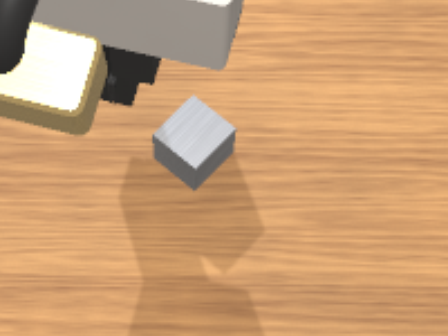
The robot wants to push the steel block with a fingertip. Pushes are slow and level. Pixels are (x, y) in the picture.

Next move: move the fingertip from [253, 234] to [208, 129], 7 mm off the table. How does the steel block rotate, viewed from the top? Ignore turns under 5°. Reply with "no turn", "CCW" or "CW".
CCW
